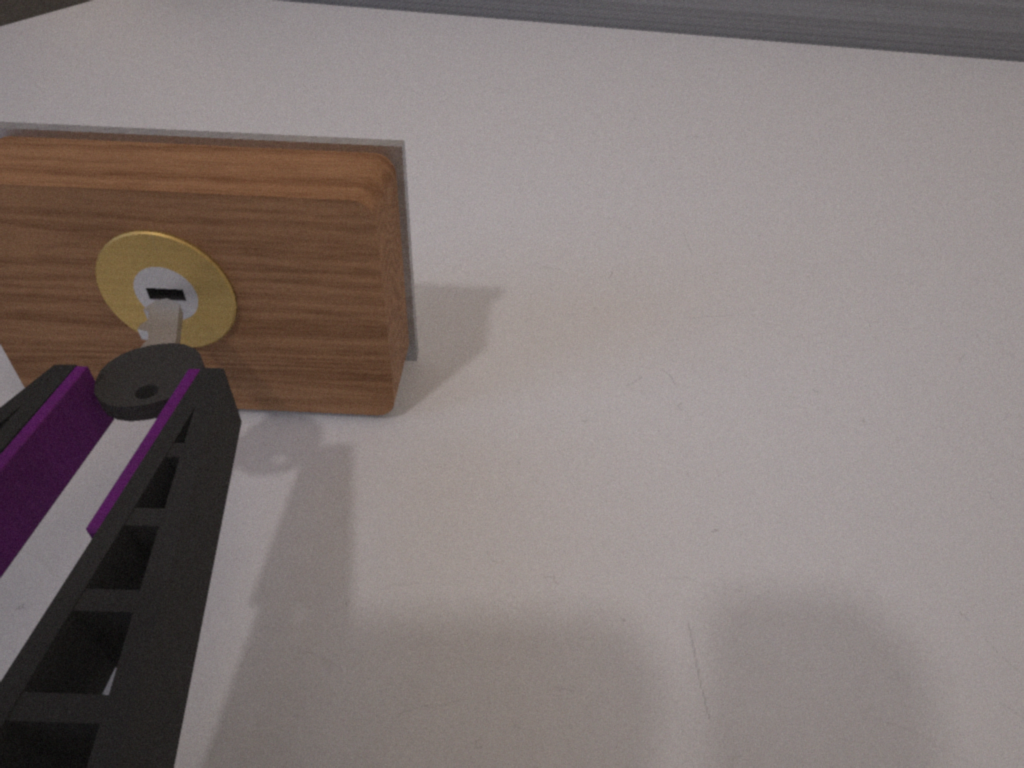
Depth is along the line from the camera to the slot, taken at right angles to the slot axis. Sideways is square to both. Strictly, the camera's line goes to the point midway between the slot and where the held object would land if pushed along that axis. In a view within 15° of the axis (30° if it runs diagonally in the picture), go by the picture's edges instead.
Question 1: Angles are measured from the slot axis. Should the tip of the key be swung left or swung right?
It should be swung right.
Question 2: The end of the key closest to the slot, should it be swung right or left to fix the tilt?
It should be swung right.
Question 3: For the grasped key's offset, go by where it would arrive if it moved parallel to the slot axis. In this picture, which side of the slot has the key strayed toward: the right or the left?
It has strayed toward the right.
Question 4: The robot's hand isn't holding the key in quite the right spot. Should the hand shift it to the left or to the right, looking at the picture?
It should shift it to the left.
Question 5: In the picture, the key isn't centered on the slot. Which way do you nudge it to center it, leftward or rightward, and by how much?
Leftward, 0.7 mm
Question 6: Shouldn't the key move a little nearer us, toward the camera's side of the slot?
Yes
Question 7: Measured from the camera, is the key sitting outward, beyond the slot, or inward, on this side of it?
Outward
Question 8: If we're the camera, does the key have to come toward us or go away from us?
toward us
